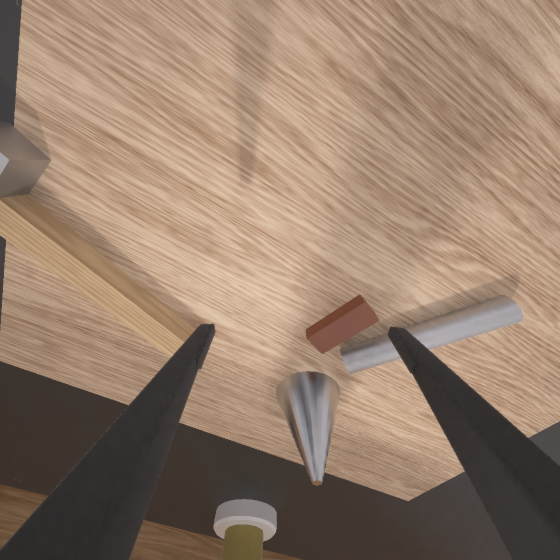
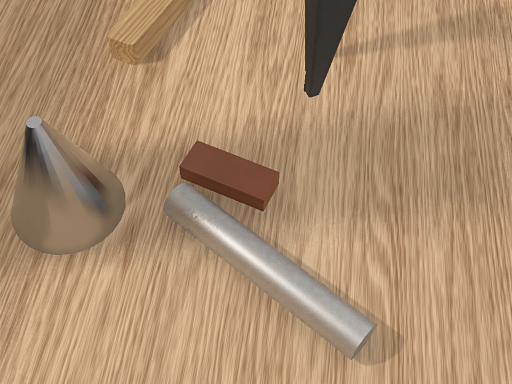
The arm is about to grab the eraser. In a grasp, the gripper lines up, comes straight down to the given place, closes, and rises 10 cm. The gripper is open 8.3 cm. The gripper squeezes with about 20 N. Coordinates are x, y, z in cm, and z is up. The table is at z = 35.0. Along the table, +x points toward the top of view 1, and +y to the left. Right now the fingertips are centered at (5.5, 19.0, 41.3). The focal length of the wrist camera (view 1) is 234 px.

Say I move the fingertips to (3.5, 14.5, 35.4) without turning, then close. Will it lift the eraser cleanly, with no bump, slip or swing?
No.

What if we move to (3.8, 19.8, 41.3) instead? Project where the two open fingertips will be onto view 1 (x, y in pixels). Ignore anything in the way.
(202, 354) and (364, 357)

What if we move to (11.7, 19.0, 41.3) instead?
(193, 191) and (424, 195)

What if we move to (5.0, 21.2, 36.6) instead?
(201, 288) and (325, 290)

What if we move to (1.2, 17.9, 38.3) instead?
(251, 350) and (373, 352)
